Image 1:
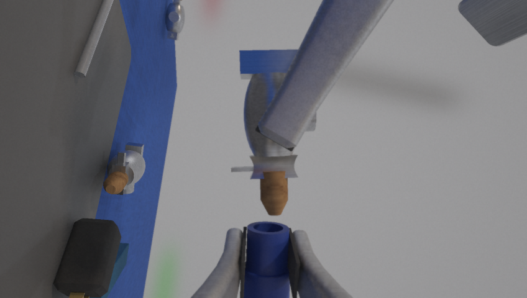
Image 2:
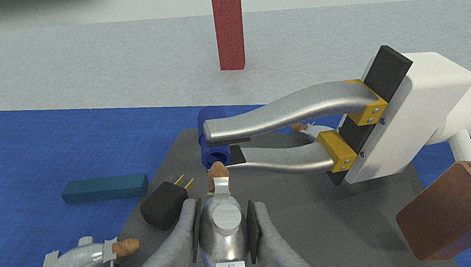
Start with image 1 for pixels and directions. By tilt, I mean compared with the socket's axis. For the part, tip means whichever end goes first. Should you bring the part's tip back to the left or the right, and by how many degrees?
The left, 4°
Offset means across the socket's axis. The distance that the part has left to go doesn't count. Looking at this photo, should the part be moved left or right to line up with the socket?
It should be moved left.
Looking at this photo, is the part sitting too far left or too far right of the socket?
It's sitting too far right.
